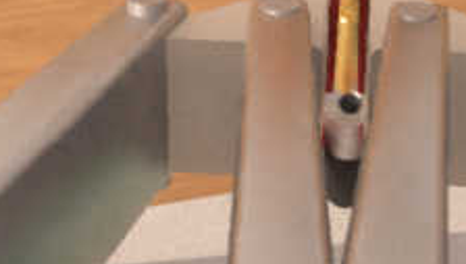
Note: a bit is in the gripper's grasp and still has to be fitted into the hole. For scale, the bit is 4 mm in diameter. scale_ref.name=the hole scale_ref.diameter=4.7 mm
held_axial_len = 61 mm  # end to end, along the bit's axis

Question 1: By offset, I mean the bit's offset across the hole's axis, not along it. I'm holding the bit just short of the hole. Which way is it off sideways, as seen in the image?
Left.
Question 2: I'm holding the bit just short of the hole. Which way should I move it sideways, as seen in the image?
Right.
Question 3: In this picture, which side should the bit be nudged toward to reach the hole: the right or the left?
It should be nudged toward the right.
